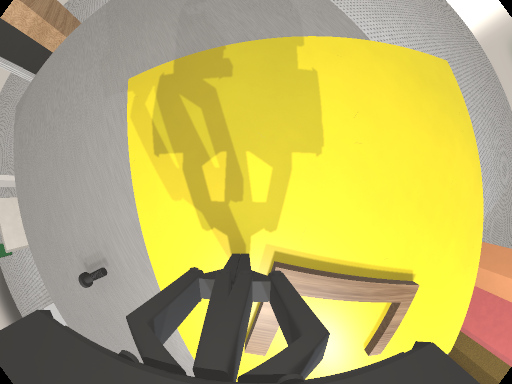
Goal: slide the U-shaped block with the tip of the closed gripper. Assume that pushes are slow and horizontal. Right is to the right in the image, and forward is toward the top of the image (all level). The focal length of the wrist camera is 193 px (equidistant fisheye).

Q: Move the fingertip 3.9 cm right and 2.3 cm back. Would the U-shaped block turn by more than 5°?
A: No

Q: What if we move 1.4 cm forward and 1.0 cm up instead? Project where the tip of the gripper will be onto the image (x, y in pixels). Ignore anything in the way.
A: [239, 246]

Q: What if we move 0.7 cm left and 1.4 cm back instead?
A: [230, 279]
